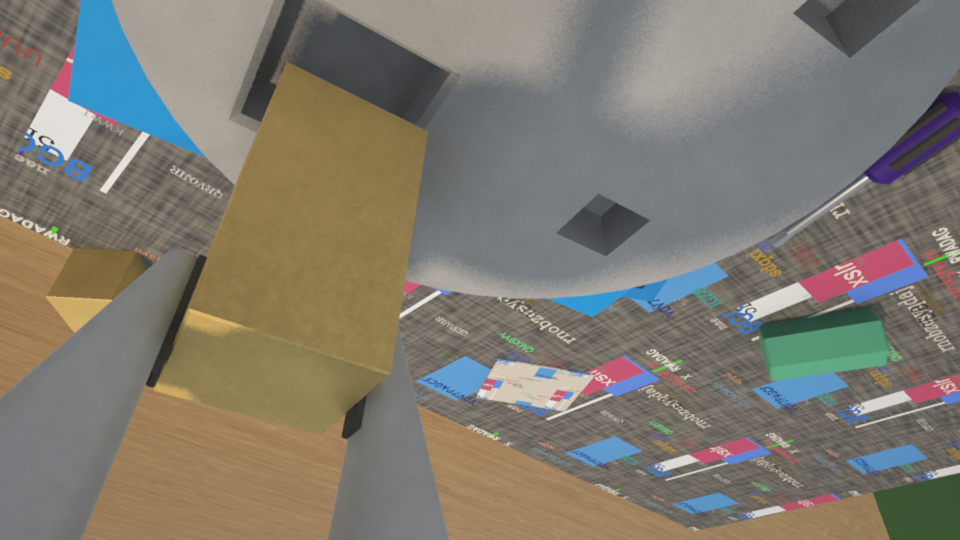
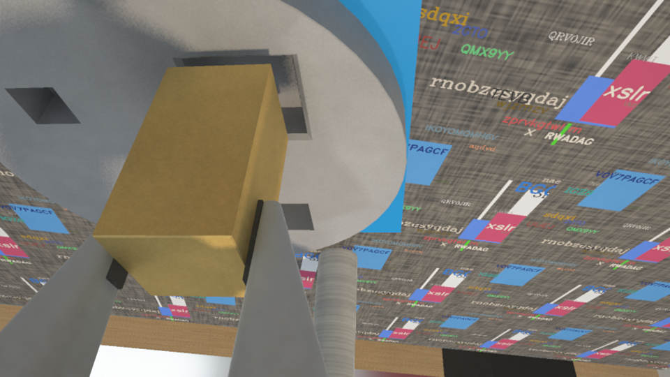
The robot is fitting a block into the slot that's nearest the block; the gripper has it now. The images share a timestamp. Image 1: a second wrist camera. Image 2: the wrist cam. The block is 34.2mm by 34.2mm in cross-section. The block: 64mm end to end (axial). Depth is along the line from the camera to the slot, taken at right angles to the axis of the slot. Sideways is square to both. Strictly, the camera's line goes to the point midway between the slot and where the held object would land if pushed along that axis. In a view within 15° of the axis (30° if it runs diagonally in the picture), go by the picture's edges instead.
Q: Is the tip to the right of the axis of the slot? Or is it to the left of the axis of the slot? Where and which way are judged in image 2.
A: Left

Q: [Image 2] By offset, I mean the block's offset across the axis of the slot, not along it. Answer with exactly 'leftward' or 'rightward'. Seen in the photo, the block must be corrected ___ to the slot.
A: rightward

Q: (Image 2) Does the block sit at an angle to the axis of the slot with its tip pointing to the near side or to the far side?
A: Far side

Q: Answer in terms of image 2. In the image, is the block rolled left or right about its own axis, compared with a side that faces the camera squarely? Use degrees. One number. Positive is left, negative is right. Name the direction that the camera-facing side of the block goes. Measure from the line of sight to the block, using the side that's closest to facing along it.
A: 26

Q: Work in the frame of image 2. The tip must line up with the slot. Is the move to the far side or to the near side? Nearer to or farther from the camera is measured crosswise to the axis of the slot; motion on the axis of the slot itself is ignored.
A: Far side

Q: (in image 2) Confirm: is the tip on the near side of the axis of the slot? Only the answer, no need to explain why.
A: Yes

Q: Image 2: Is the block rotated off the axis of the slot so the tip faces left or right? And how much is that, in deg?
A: 1 deg right

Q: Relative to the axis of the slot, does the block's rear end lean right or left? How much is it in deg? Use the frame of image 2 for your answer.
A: 1 deg left

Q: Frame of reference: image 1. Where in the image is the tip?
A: (333, 145)

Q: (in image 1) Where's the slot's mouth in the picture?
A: (340, 98)

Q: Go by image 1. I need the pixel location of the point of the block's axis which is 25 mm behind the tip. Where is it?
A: (312, 221)

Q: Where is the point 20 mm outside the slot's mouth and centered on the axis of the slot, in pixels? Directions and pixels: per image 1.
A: (325, 152)

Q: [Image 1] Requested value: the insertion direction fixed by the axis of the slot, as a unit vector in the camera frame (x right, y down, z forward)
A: [0.03, -0.78, 0.63]

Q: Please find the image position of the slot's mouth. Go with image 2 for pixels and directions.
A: (248, 102)

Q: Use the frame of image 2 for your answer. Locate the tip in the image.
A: (232, 105)

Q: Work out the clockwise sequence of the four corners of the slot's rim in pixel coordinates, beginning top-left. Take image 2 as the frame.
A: (179, 62), (291, 58), (307, 136), (214, 138)

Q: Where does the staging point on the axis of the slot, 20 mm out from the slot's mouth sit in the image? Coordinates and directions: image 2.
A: (239, 143)

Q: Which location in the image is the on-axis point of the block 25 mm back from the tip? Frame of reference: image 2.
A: (217, 158)

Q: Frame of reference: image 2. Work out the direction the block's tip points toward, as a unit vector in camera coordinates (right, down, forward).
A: [0.05, -0.79, 0.60]

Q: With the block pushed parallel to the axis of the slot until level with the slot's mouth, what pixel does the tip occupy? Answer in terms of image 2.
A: (237, 88)

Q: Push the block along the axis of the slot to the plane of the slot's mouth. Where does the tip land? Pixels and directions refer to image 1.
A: (339, 123)
